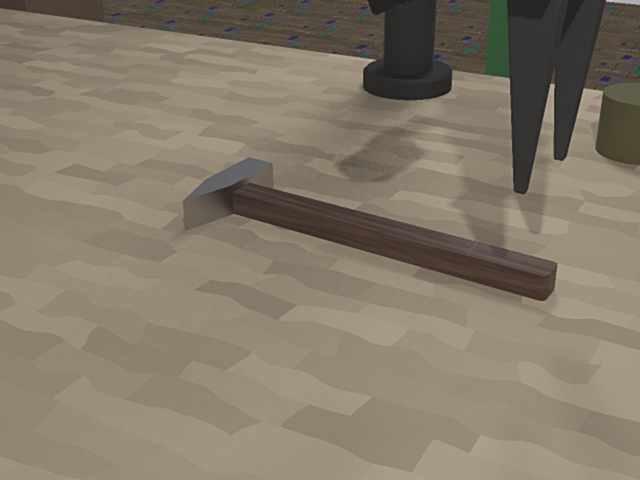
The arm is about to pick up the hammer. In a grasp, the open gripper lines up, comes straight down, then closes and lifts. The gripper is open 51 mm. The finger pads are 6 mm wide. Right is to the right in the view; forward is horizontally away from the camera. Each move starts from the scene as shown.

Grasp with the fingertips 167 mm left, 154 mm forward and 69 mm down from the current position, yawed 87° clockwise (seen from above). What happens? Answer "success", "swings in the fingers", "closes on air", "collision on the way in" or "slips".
success

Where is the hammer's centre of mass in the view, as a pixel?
(252, 196)

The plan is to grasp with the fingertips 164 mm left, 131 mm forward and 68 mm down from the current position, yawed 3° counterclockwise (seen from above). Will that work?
Yes.

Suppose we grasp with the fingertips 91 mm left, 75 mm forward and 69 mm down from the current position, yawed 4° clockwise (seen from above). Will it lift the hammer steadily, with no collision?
No.

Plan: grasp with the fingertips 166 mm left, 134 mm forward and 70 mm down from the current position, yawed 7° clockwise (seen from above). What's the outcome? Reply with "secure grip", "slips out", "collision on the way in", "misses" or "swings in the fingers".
secure grip
